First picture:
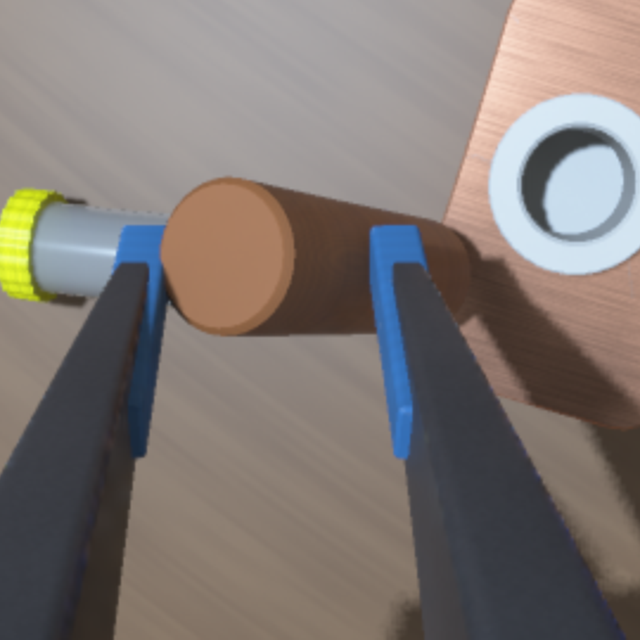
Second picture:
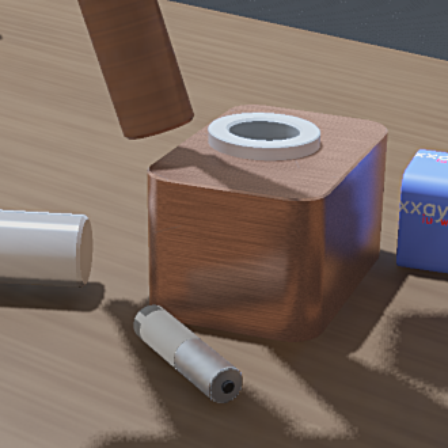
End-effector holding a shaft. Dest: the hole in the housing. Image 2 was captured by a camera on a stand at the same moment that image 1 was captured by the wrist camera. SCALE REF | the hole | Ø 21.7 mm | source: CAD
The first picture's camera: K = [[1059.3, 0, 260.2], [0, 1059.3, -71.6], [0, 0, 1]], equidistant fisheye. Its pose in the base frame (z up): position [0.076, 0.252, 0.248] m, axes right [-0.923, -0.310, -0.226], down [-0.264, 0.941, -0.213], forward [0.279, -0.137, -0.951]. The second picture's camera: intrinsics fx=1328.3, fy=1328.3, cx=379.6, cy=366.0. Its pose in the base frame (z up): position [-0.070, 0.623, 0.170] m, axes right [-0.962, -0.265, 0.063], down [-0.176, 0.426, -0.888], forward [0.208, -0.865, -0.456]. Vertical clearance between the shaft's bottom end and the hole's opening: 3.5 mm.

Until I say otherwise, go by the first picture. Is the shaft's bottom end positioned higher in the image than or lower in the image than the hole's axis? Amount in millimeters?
15.9 mm lower

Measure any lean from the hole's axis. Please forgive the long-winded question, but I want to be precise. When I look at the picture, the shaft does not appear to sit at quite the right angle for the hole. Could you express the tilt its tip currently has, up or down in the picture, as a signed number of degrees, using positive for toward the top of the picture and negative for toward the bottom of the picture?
-7.9°

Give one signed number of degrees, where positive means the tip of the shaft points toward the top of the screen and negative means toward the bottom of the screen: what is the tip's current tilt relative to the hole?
-7.9
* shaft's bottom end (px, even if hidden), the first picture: (418, 275)
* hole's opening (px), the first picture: (579, 184)
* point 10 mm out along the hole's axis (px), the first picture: (582, 185)
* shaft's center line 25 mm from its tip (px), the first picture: (358, 270)
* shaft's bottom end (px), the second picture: (160, 129)
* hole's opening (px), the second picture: (264, 128)
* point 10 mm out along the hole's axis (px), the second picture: (265, 96)
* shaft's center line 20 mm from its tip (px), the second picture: (138, 61)
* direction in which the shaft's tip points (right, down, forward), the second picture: [0.27, 0.91, 0.33]
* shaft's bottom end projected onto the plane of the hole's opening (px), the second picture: (160, 140)
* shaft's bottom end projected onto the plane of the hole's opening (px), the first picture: (420, 273)

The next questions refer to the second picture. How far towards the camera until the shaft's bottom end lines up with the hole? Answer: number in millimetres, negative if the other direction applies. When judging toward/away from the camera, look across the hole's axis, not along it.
-14.3

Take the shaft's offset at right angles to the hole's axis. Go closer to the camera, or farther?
Farther.
